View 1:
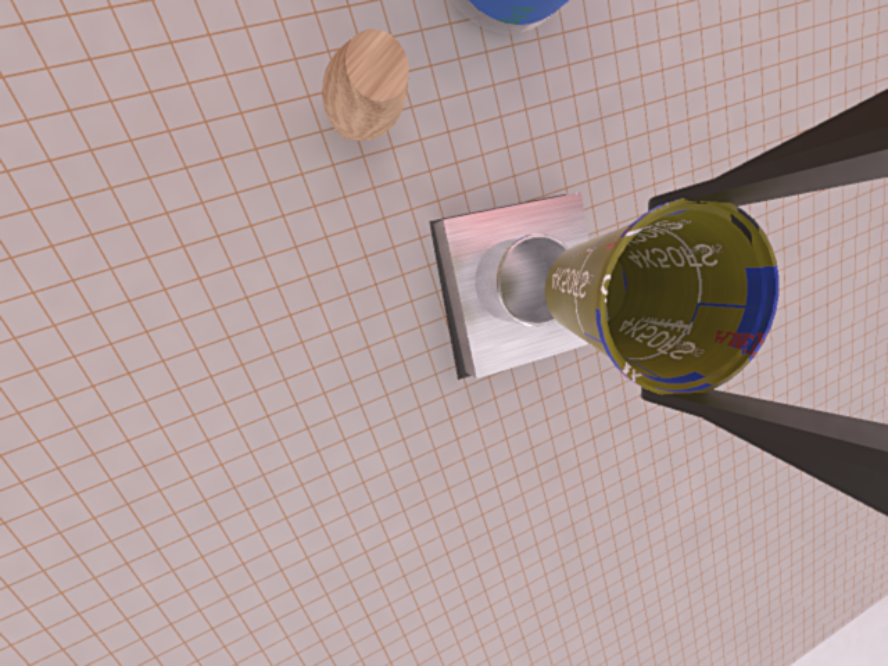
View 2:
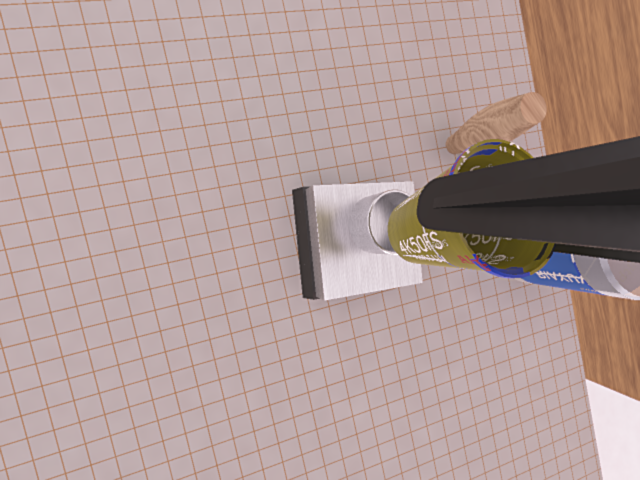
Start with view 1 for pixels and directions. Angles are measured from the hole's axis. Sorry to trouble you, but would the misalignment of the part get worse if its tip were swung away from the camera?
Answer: Yes
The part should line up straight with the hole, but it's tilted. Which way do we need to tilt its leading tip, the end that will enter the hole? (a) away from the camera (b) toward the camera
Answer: b
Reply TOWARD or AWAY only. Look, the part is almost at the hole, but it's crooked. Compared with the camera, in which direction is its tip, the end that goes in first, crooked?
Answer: AWAY
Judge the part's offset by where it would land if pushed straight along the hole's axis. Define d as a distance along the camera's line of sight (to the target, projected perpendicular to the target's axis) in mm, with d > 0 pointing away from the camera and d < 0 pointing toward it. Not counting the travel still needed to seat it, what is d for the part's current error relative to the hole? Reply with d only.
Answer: 6.3
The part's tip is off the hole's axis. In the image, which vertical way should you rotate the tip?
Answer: Down
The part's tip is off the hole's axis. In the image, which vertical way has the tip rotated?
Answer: Up
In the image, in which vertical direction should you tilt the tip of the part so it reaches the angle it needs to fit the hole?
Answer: Down
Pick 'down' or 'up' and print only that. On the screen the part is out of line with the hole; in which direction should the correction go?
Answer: up
